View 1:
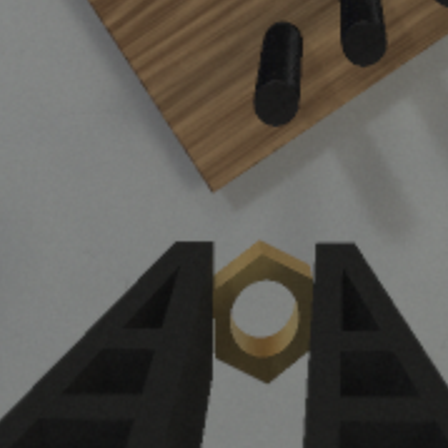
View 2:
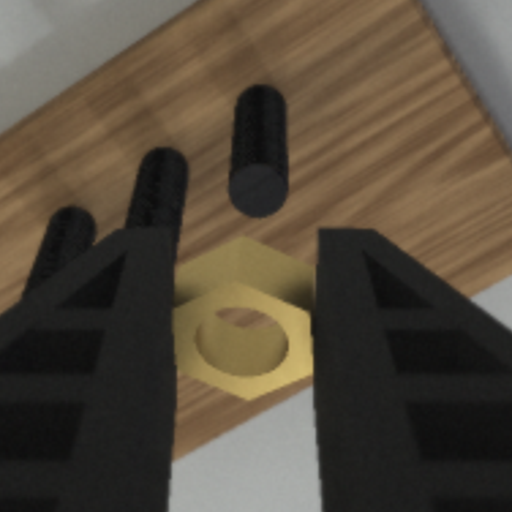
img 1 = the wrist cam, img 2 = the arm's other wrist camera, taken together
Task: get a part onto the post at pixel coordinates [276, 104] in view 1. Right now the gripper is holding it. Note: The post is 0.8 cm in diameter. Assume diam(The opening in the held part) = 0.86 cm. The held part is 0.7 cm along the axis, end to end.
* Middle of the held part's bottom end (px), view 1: (262, 300)
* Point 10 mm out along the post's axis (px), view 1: (273, 128)
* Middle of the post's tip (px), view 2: (258, 191)
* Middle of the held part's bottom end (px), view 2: (250, 295)
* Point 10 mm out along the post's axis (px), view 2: (257, 224)
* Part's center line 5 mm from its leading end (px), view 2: (244, 329)
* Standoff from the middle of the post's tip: 44.1 mm
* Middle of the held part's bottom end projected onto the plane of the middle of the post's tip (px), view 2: (256, 130)
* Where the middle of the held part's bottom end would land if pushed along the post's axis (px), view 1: (276, 154)

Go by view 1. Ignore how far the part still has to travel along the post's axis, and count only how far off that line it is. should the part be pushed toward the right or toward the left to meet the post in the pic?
toward the left

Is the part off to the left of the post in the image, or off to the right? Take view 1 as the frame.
It's off to the right.

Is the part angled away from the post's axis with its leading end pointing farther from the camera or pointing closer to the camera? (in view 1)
Farther

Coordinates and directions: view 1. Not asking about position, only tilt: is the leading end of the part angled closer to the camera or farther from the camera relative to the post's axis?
Farther

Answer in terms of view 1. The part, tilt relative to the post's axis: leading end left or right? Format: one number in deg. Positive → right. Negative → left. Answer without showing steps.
-4.2

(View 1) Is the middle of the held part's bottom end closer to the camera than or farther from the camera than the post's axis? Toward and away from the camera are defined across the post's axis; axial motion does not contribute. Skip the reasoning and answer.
Farther

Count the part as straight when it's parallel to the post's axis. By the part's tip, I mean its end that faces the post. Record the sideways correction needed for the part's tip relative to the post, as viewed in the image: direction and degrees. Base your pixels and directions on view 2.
Left, 5.0°

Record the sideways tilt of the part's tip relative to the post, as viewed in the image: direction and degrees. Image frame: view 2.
Right, 5.0°
